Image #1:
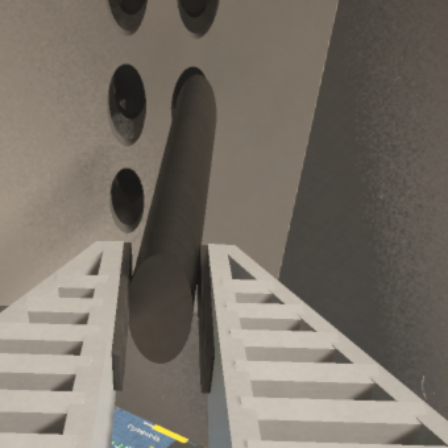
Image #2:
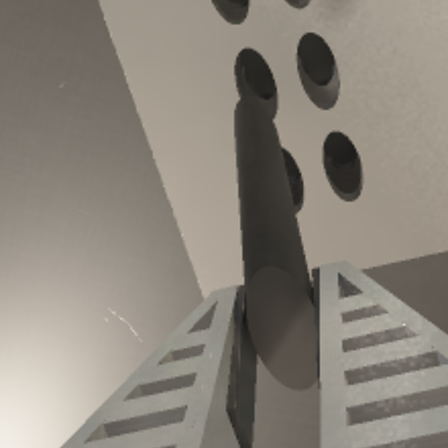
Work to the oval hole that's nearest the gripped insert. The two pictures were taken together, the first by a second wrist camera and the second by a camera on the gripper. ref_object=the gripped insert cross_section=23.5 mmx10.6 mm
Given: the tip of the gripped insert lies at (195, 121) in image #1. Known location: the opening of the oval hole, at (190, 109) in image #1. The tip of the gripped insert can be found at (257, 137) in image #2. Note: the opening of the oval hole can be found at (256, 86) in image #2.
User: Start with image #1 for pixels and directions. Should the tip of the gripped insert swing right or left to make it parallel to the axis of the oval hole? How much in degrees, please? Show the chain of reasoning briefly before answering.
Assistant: Tip at (195, 121)
50 mm back along its center line: (174, 235)
If it were straight, that would be at (201, 236)
The difference has a component of 27.1 px left
At about 5.34 px/mm, that's 27.1 / 5.34 = 5.1 mm
Its rear end leans asin(5.1 / 50) = 6° that way, so its tip points right
So: 6° left
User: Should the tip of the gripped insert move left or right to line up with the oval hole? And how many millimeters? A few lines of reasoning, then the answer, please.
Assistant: Tip at (195, 121), oval hole at (190, 109)
Gap along the axis ≈ 20.9 mm
Pushed straight in, it lands at (193, 89)
Its miss has a component of 4.0 px right
Scale that way ≈ 3.59 px/mm
Offset = 4.0 / 3.59 = 1.1 mm
So: 1.1 mm left
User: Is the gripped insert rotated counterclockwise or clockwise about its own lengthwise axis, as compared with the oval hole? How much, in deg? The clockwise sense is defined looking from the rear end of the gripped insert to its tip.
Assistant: 1° counterclockwise
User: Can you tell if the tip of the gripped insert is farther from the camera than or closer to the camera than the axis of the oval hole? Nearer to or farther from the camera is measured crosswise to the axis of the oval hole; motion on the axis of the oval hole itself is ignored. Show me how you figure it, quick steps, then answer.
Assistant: Image #1: tip at (195, 121), oval hole at (190, 109)
Image #2: tip at (257, 137), oval hole at (256, 86)
Let g be the gap along the axis, d the offset away from image #1's camera, and s the offset to the right in image #1
s ≈ 1.1 mm
In image #1 it looks 3.0 mm out along the axis: 0.39 g + 0.92 d - 0.01 s = 3.0
In image #2 it looks 12.8 mm out along the axis: 0.37 g - 0.82 d + 0.43 s = 12.8
Solving: g = 20.9 mm, d = -5.6 mm
So: Closer
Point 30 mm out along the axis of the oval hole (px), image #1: (192, 160)
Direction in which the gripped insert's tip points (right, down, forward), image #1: [0.12, -0.67, 0.73]
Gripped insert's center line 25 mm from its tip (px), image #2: (264, 184)
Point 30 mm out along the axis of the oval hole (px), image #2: (251, 132)
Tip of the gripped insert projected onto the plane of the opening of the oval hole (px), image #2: (260, 105)
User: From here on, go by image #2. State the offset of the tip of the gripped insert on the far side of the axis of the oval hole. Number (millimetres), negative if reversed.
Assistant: 5.5
